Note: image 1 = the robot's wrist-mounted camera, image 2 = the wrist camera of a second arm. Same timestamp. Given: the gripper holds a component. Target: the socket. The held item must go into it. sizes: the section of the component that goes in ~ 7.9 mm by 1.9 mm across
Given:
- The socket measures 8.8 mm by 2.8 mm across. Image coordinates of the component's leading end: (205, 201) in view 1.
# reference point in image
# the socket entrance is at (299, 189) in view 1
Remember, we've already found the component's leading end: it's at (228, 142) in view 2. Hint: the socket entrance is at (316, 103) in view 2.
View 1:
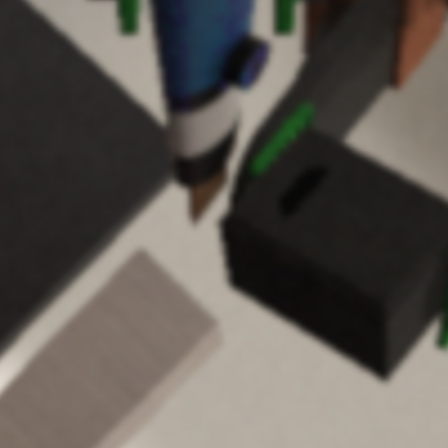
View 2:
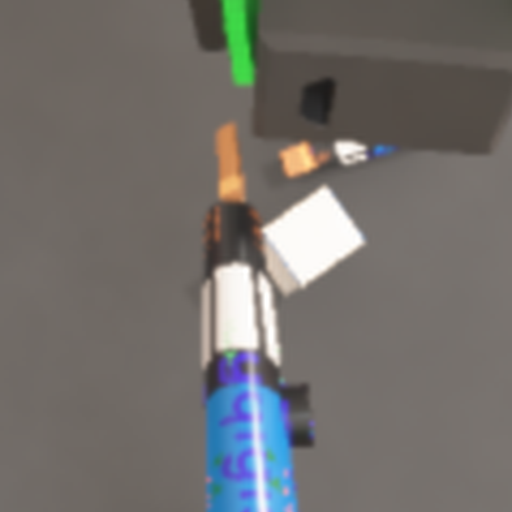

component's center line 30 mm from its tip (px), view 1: (206, 39)
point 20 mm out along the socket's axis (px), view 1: (290, 79)
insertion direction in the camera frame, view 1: [0.12, 0.41, 0.91]
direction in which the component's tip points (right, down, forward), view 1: [0.01, 0.37, 0.93]
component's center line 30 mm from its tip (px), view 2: (246, 426)
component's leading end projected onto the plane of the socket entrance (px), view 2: (229, 139)
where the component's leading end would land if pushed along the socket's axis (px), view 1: (205, 202)

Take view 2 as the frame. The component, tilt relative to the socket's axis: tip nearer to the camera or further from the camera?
further

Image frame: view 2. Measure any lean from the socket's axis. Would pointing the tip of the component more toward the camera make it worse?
No

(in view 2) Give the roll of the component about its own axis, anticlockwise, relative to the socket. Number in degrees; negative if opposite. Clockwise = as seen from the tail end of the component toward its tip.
6

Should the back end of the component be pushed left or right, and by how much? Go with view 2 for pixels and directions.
Left, 6°

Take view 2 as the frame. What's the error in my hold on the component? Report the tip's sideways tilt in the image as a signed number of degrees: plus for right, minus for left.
-6°

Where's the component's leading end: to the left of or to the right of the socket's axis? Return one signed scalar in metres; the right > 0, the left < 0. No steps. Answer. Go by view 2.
-0.008

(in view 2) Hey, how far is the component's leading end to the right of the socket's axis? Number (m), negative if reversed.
-0.008

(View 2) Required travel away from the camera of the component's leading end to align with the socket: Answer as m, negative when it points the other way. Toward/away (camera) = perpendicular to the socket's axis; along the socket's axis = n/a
-0.008

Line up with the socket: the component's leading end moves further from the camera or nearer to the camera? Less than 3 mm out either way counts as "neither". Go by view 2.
nearer
